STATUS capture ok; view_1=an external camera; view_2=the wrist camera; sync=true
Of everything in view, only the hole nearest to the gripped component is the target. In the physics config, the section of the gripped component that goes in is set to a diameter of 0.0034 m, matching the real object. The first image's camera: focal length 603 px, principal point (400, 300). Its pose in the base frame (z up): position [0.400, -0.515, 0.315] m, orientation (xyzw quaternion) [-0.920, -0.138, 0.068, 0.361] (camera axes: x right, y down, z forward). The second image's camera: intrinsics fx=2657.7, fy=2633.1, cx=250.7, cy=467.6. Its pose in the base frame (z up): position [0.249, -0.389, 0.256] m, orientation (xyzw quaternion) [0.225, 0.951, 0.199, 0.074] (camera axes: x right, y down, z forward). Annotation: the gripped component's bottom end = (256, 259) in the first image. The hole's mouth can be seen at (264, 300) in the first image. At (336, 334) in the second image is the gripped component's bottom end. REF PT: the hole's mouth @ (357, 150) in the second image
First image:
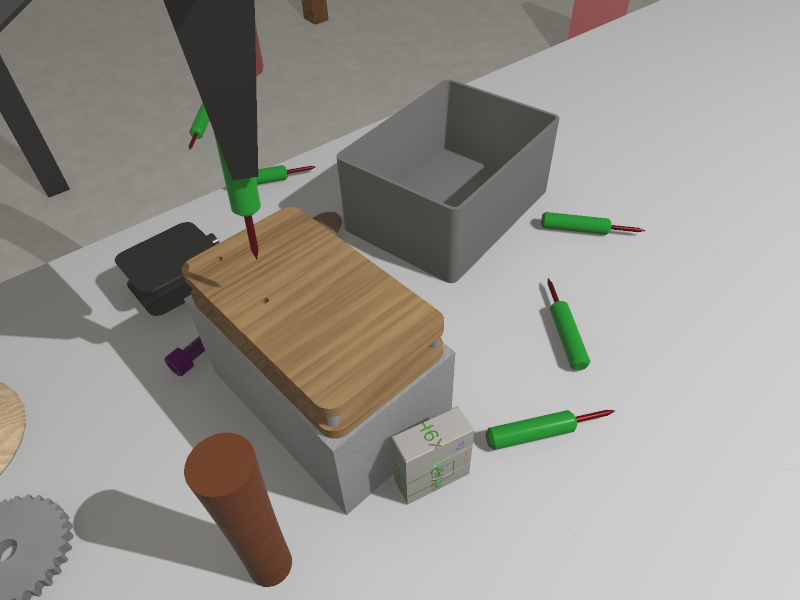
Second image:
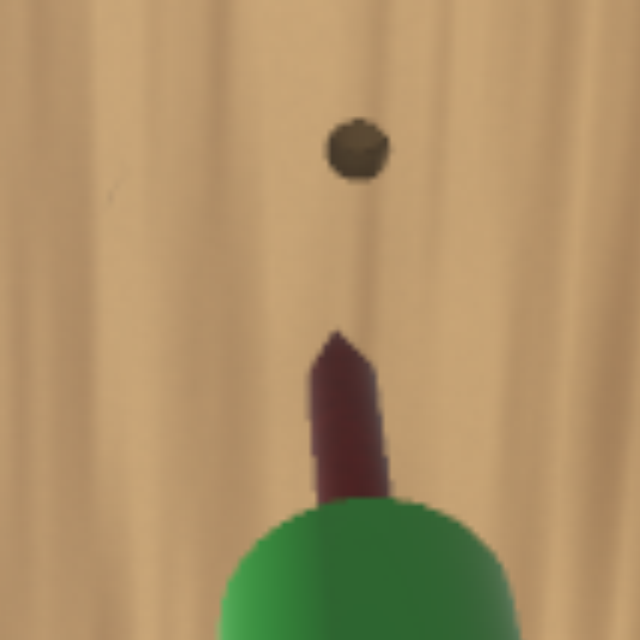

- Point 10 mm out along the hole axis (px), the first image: (260, 286)
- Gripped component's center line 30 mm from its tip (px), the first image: (244, 201)
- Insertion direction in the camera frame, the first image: [0.03, 0.68, 0.73]
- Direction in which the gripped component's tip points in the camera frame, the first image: [0.01, 0.76, 0.65]
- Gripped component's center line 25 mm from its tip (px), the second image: (364, 598)
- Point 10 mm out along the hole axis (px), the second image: (355, 204)
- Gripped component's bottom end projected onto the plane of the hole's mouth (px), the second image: (346, 171)
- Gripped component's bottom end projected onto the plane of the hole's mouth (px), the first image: (267, 299)

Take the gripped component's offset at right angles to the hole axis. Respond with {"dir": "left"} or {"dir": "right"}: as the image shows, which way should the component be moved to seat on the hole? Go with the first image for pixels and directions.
{"dir": "left"}

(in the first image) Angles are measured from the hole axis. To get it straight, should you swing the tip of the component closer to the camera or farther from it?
farther

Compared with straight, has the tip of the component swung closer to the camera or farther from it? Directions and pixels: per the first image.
closer

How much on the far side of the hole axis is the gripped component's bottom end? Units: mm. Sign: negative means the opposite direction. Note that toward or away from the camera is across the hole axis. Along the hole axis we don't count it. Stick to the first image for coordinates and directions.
0.0
